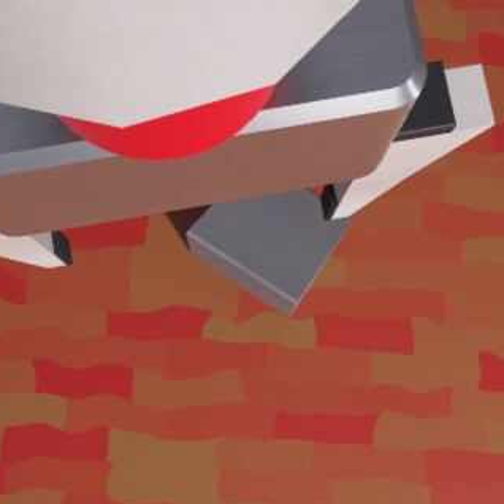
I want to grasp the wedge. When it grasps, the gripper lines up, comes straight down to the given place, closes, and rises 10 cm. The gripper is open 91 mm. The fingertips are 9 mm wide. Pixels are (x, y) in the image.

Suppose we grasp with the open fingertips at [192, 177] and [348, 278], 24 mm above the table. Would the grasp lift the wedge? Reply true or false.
true
